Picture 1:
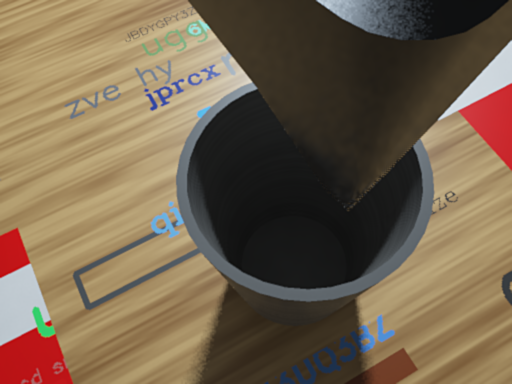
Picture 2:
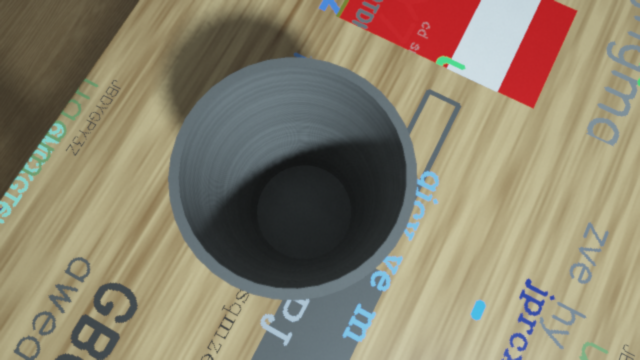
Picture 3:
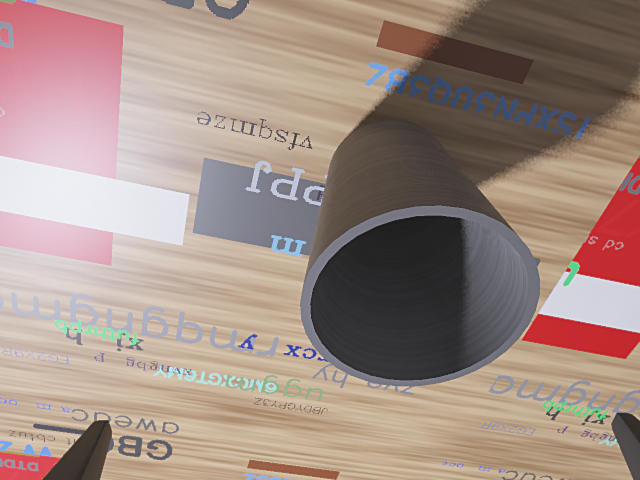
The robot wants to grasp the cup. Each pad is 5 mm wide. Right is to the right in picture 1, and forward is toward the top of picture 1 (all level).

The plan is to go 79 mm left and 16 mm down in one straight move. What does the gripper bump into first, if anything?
Nothing
